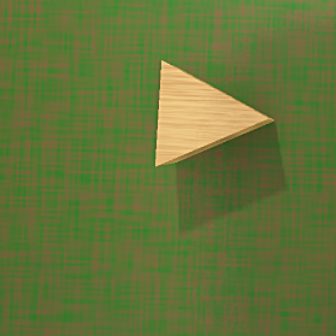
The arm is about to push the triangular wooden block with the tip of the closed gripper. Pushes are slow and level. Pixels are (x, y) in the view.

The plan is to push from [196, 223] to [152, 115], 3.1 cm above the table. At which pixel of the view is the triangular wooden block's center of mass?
[203, 116]

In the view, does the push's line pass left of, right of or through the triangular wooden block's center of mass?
Left of it

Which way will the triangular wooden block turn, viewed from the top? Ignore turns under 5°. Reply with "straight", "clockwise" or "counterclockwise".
clockwise
